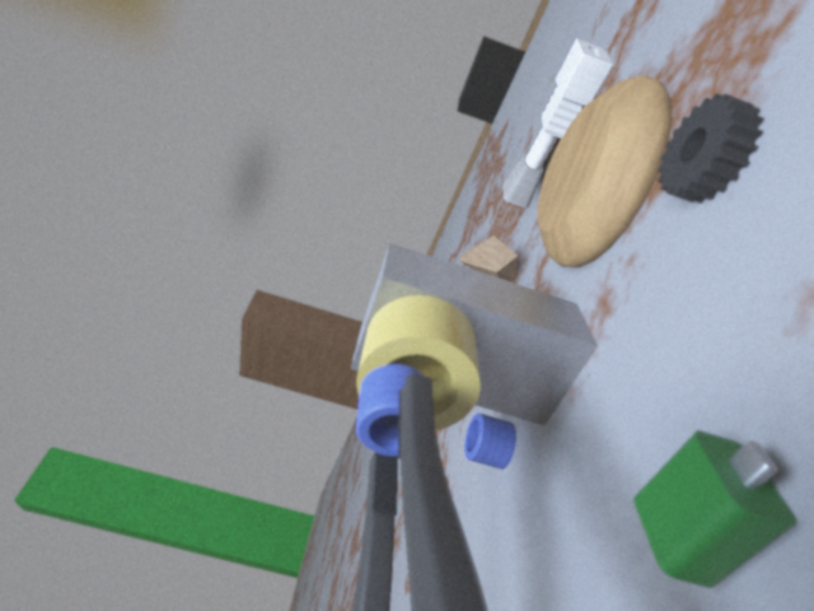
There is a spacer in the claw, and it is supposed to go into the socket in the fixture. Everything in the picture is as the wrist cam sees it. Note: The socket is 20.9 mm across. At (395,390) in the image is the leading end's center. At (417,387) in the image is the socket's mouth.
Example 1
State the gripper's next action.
Tilt the spacer's tail end 3.6° left and 3.6° to the near side, pivoting on its leading end. Shift the spacer 6.6 mm right and 0.7 mm to the far side. Then slide it straight in.

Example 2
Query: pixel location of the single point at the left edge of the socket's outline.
(383,384)

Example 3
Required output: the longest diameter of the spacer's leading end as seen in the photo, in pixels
69 px

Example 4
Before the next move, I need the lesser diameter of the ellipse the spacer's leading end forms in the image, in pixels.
50 px

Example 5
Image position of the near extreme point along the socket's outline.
(420,359)

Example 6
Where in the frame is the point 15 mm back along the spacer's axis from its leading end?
(394,430)

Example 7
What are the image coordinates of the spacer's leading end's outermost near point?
(397,364)

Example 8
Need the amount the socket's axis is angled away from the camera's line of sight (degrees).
40.5°

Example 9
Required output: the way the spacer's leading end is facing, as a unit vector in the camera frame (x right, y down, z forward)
[0.01, -0.55, 0.84]

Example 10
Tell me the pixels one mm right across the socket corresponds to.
3.3

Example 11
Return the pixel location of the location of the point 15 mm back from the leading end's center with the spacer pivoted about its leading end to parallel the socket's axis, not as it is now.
(391,428)

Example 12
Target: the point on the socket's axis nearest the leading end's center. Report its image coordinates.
(417,394)

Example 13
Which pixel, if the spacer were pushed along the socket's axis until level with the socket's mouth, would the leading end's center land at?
(396,383)
